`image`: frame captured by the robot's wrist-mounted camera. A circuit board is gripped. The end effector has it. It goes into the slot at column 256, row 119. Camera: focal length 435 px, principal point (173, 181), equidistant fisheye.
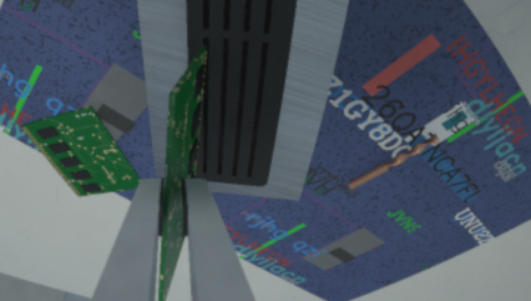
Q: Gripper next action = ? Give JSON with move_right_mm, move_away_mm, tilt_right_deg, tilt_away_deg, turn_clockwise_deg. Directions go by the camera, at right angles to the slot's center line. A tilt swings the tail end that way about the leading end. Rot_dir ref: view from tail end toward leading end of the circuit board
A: {"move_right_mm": 23.2, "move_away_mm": -0.1, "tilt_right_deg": 3, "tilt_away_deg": 20, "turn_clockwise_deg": -2}

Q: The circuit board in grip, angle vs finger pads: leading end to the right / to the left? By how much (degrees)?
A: Right, 12°
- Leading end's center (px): (196, 139)
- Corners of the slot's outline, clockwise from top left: (262, 44), (268, 44), (251, 176), (247, 175)
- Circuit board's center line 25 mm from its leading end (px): (185, 168)
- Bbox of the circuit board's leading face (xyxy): [188, 49, 206, 214]
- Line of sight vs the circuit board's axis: 26°
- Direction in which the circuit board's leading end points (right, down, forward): [0.20, -0.49, 0.85]
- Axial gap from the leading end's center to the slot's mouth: 16 mm
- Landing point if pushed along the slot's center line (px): (201, 112)
